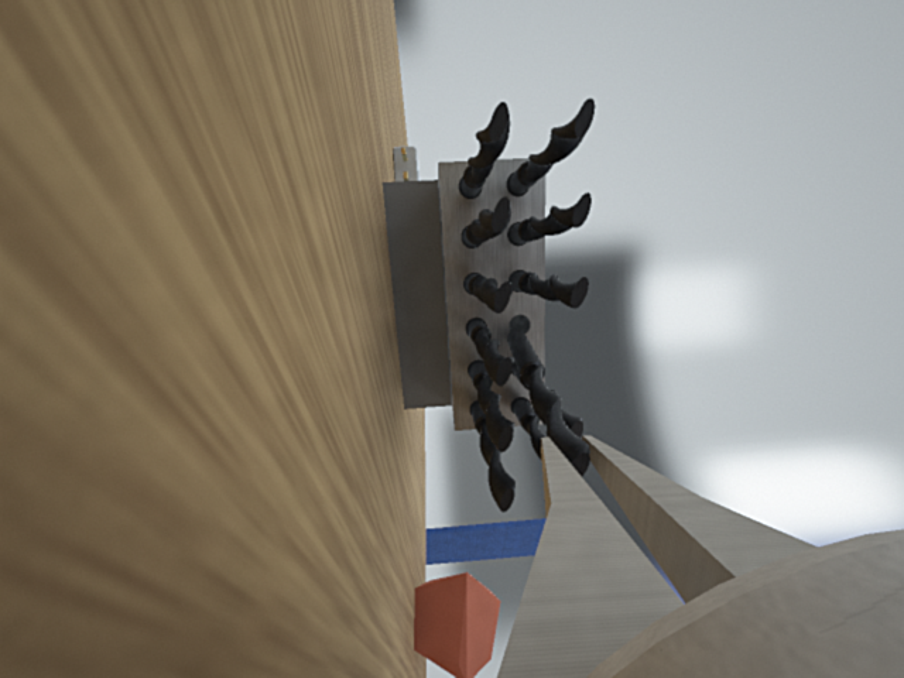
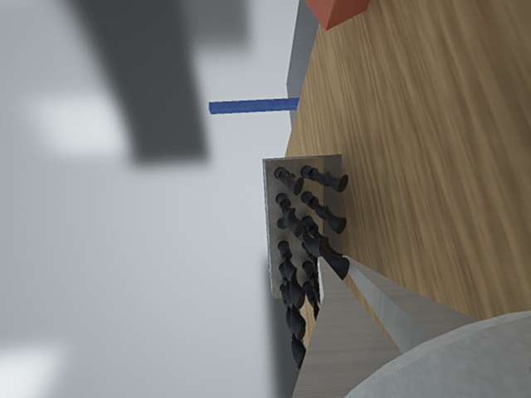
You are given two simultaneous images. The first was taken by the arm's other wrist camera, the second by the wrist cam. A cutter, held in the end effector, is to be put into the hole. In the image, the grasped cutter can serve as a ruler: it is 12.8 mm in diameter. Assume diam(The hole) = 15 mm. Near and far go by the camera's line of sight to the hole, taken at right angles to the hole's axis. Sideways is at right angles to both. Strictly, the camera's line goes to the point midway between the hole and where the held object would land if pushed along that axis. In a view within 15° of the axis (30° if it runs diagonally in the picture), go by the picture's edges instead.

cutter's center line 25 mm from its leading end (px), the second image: (292, 224)
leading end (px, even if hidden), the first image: (516, 338)
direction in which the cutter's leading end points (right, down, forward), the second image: [-0.13, -0.11, 0.99]
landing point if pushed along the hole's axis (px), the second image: (285, 217)
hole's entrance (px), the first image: (519, 325)
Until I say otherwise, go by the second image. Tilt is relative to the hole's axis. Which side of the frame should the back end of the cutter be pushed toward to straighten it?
Left
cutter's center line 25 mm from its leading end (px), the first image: (522, 351)
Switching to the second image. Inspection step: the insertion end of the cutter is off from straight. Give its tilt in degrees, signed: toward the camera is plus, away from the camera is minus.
-4°
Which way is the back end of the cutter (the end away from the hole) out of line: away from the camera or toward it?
Toward it
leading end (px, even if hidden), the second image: (286, 219)
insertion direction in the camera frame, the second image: [-0.05, -0.22, 0.97]
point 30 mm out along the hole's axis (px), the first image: (532, 334)
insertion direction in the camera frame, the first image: [-0.05, -0.22, 0.97]
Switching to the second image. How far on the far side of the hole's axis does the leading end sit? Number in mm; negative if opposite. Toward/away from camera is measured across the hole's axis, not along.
-5.3
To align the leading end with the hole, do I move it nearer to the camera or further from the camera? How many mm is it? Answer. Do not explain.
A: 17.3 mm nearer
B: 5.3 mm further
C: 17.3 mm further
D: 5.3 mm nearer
B
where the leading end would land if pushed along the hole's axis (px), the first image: (514, 336)
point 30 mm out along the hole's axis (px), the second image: (286, 233)
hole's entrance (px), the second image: (282, 223)
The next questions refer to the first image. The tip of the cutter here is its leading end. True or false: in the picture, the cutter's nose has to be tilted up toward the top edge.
False
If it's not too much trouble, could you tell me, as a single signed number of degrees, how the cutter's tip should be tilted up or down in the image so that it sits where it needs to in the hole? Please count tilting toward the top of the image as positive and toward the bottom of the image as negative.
-6°
